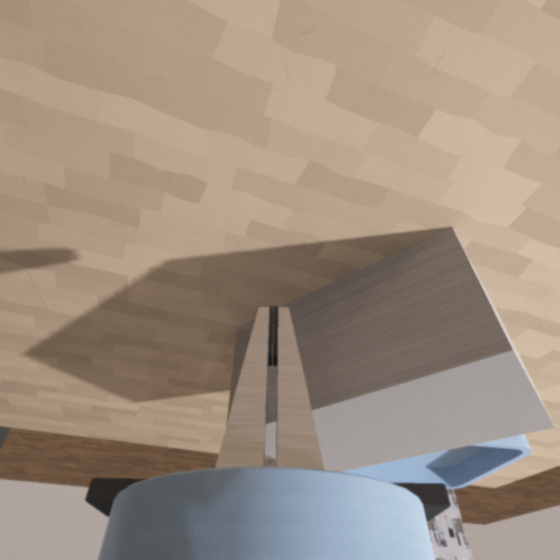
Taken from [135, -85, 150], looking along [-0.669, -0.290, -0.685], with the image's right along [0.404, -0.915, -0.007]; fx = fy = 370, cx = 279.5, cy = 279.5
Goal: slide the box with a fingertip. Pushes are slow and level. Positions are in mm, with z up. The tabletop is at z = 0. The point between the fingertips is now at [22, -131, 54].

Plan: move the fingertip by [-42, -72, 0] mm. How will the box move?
It slides along with almost no turn.

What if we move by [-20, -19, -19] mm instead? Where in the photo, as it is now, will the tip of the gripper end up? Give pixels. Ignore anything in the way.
[293, 314]

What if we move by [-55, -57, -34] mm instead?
[323, 341]

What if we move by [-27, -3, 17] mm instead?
[255, 379]

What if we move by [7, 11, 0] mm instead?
[256, 294]

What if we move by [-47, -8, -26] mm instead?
[253, 325]

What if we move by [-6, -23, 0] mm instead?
[316, 332]

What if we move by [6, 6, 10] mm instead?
[265, 319]
